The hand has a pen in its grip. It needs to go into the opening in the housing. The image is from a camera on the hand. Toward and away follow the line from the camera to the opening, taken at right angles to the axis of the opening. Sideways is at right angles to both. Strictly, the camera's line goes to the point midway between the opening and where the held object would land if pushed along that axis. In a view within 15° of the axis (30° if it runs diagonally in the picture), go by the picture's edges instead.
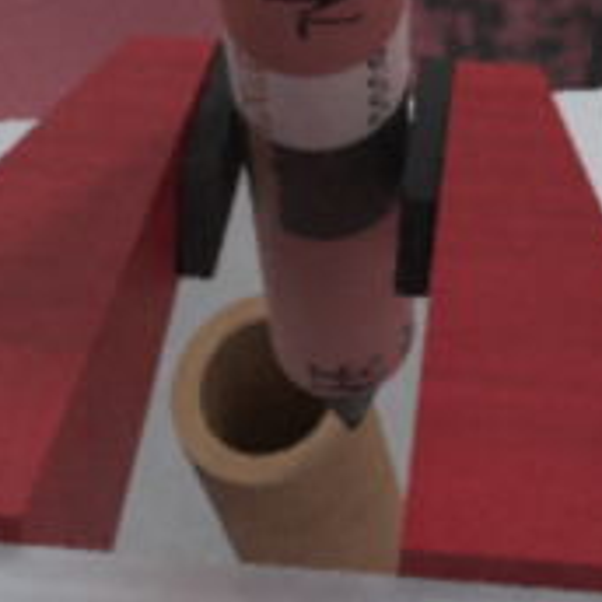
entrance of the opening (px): (266, 384)
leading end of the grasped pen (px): (352, 423)
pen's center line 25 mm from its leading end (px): (340, 291)
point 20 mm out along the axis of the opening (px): (223, 274)
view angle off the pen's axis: 21 degrees
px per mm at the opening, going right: 12.6
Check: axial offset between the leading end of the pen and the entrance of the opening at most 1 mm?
yes
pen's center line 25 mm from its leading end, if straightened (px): (307, 284)
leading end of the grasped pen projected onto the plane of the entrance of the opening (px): (352, 424)
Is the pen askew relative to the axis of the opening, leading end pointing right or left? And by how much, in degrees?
left, 5 degrees
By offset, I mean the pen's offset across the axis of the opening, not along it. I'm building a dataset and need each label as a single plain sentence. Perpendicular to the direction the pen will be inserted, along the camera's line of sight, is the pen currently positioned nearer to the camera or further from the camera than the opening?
It is positioned nearer to the camera.
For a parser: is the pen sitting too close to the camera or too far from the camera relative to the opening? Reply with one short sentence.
It is too close to the camera.
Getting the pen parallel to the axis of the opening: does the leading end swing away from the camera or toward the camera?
toward
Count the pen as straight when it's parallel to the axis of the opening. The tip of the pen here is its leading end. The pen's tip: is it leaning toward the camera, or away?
away
